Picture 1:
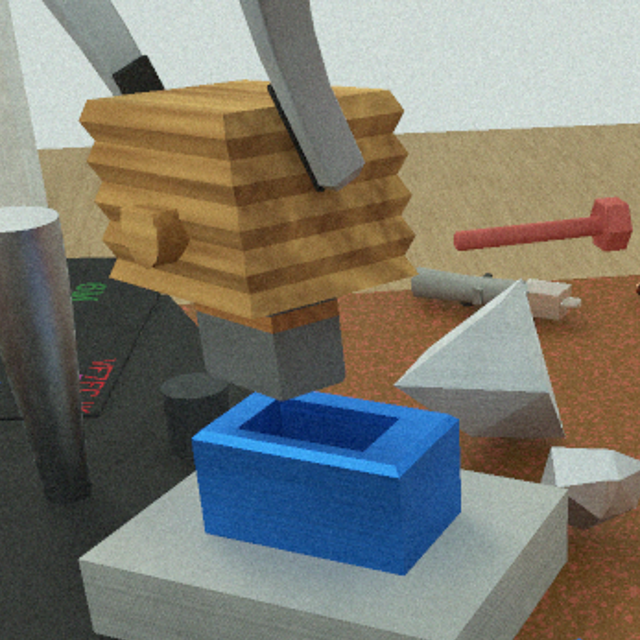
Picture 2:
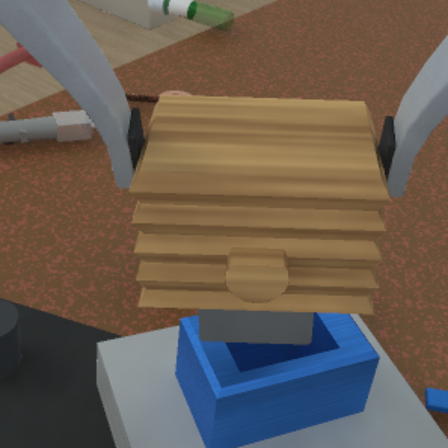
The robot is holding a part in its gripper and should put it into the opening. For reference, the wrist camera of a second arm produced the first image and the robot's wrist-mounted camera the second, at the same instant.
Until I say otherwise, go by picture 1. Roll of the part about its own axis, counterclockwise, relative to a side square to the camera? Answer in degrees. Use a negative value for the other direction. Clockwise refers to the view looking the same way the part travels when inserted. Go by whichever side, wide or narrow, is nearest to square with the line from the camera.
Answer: 32
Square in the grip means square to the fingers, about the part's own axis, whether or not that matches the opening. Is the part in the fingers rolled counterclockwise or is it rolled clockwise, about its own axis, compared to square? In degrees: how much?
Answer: 0 degrees
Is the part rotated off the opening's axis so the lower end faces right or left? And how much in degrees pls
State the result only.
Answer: right, 2 degrees
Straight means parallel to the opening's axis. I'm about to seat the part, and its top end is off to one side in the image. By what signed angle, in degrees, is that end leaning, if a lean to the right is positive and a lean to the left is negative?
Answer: -2°
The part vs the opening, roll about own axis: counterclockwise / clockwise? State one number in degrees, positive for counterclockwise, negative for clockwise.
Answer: -24
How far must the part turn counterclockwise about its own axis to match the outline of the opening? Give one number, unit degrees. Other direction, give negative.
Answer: 24
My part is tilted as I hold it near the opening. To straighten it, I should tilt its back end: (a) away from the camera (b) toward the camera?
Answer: b
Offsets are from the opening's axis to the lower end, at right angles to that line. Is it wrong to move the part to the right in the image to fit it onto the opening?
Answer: No
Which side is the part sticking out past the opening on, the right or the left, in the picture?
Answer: left
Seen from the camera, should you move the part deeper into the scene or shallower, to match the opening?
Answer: Shallower
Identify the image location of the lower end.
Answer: (275, 378)
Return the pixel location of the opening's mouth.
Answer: (319, 423)
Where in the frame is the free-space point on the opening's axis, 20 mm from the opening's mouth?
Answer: (312, 341)
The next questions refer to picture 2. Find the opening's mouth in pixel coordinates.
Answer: (278, 337)
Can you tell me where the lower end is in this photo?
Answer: (255, 322)
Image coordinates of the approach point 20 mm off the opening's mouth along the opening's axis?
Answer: (287, 287)
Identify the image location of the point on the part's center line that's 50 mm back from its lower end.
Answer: (260, 173)
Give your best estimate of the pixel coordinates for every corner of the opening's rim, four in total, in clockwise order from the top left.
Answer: (216, 326), (312, 305), (340, 348), (240, 372)
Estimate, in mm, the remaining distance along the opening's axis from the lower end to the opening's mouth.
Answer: 10.3 mm
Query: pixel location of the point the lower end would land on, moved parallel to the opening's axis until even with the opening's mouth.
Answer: (251, 347)
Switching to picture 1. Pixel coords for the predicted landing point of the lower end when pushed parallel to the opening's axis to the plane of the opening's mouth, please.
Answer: (280, 419)
